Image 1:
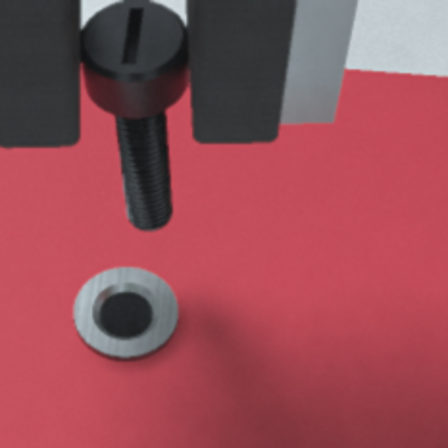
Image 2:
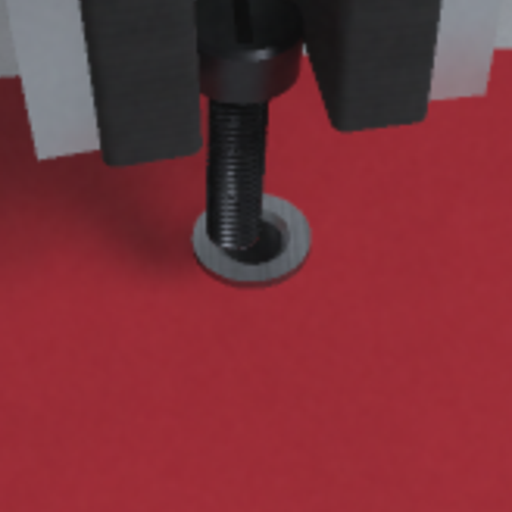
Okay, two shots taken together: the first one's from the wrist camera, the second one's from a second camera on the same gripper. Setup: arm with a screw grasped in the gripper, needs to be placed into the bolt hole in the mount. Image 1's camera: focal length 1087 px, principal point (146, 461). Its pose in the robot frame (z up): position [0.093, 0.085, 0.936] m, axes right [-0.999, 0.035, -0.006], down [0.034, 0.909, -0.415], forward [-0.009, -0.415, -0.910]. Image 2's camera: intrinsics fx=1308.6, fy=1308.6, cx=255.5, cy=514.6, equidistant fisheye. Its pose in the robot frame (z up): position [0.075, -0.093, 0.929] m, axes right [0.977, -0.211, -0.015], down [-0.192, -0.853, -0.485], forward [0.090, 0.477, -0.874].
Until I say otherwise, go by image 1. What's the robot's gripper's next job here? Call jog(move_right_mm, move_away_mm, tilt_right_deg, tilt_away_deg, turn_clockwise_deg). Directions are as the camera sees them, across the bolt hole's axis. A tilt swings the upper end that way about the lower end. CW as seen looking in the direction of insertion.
jog(-3.4, -7.8, 3, 0, 0)
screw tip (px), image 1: (150, 214)
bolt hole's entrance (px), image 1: (125, 310)
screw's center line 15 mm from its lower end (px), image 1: (142, 132)
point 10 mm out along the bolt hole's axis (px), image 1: (124, 267)
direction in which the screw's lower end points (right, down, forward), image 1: [0.06, 0.41, 0.91]
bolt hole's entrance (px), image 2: (251, 235)
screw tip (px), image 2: (233, 231)
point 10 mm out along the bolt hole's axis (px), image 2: (250, 177)
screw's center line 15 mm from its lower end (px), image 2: (237, 130)
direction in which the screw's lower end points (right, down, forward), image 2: [-0.04, 0.49, 0.87]
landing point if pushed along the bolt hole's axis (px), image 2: (235, 291)
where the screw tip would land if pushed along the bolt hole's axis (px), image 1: (150, 261)
